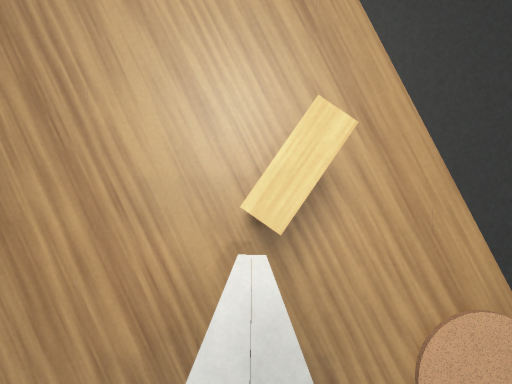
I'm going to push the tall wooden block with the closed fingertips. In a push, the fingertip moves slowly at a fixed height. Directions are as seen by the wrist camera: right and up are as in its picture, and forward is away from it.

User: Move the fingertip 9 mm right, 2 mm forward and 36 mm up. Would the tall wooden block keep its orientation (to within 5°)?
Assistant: No

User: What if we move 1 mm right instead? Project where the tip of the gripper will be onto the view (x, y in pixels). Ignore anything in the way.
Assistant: (254, 265)
